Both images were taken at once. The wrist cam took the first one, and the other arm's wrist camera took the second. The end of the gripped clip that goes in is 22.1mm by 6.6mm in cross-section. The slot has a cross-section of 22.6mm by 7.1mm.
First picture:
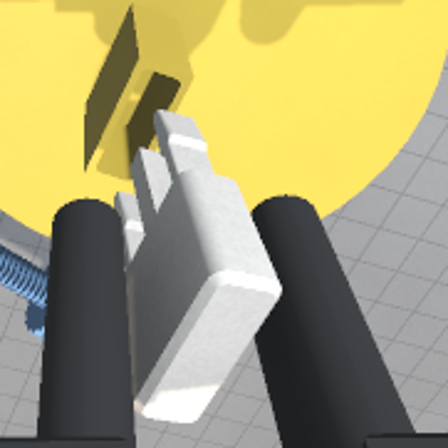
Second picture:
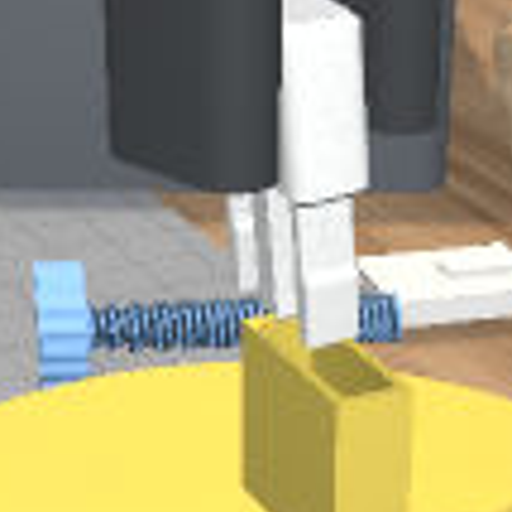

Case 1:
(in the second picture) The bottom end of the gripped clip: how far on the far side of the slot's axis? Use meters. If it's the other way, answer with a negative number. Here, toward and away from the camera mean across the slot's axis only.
0.0002
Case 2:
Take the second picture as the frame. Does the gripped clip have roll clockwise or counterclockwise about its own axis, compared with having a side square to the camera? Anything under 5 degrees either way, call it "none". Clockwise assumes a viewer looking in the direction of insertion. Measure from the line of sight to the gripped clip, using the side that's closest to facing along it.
counterclockwise
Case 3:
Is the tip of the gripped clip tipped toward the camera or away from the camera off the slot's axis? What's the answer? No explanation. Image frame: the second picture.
away
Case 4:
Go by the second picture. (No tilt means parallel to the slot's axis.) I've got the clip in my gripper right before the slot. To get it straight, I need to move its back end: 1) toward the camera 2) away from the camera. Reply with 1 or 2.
2
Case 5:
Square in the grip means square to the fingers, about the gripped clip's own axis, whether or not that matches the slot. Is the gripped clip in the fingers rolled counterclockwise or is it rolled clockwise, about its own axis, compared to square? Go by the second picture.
clockwise
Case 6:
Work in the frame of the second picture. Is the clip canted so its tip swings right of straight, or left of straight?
Right
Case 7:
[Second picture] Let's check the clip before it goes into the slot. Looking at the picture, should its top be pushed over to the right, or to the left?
Right
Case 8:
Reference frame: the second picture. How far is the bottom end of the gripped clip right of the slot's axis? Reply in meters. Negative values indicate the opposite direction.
-0.0037
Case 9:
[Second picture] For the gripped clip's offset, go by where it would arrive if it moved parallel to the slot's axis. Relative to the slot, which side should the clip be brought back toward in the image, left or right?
Right
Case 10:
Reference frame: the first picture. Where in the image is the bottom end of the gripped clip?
(152, 160)
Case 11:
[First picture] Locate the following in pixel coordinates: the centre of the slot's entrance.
(137, 127)
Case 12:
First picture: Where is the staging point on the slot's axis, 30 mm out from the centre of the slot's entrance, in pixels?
(151, 258)
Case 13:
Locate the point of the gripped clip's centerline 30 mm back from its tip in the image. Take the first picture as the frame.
(194, 313)
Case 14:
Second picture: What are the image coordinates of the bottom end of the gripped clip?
(295, 309)
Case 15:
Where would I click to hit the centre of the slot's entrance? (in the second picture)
(326, 353)
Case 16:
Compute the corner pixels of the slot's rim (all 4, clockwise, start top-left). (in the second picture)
(257, 321), (310, 312), (398, 387), (342, 397)
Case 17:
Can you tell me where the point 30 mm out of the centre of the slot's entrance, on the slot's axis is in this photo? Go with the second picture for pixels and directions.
(332, 97)
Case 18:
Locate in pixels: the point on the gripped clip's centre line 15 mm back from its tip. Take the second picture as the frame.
(285, 184)
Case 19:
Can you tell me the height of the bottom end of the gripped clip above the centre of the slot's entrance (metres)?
0.0053 m
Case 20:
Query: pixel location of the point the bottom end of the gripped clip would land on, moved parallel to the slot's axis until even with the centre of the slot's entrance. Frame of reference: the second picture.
(294, 351)
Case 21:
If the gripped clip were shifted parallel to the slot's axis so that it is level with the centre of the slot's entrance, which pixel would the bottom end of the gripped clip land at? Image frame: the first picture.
(149, 141)
